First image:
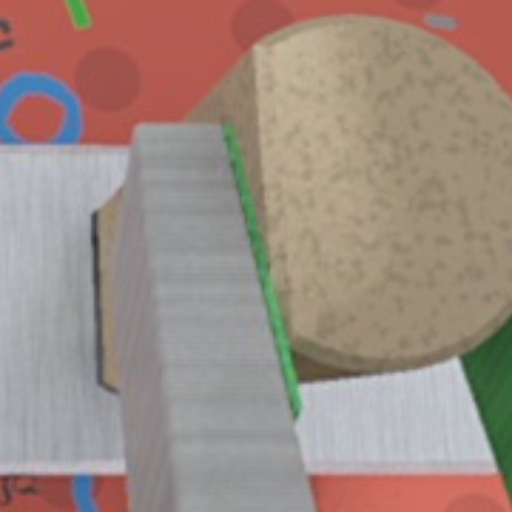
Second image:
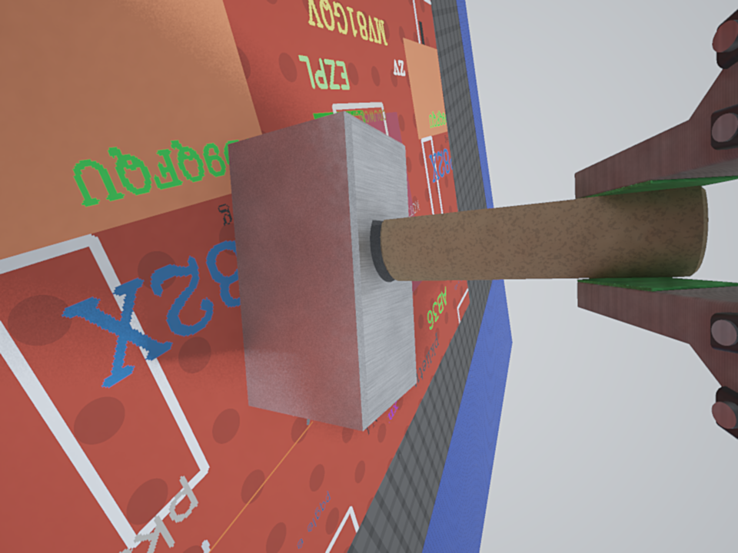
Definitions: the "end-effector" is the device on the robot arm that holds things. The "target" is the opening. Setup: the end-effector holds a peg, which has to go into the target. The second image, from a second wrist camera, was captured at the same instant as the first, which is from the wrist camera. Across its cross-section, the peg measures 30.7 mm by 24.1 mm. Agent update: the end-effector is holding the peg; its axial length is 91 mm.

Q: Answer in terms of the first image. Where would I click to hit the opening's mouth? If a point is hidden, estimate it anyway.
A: (153, 297)
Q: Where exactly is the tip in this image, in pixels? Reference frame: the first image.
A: (158, 295)
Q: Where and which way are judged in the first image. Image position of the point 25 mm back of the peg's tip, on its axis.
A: (195, 275)
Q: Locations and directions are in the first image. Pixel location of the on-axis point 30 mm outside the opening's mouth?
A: (198, 274)
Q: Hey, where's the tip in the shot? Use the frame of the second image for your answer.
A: (396, 243)
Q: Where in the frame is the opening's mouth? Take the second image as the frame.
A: (388, 243)
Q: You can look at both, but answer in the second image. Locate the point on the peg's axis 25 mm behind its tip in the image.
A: (458, 238)
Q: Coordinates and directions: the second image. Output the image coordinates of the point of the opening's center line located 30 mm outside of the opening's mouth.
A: (461, 238)
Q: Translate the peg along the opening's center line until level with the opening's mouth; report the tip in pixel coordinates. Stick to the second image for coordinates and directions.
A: (388, 243)
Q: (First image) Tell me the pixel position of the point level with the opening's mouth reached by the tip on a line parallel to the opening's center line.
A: (153, 297)
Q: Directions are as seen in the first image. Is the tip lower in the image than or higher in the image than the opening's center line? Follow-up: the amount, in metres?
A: 0.000 m
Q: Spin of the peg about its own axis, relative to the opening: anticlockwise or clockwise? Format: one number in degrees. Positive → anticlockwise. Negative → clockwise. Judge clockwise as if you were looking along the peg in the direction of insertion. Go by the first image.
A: 0.0
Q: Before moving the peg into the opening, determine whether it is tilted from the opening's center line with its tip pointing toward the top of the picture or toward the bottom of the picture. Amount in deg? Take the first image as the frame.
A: 0.0 degrees
